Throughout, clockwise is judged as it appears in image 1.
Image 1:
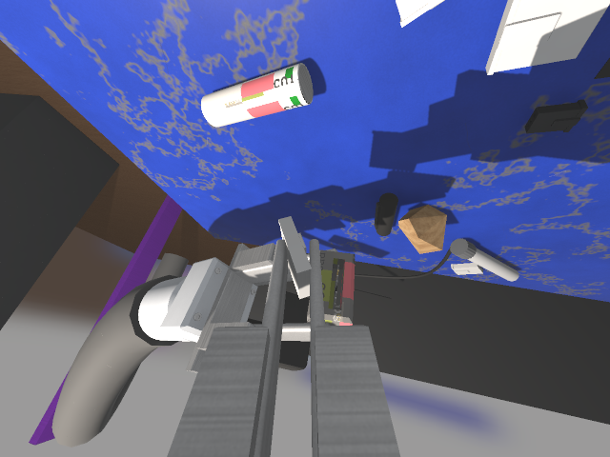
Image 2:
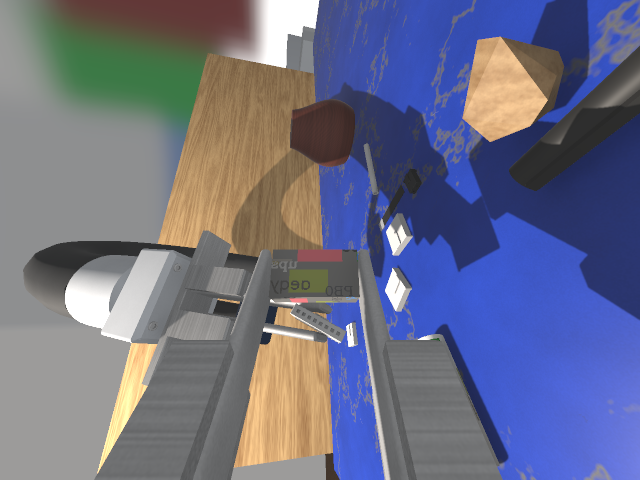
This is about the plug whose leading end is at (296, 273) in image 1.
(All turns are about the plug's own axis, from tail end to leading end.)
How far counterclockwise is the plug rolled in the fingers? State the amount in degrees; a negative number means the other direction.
19
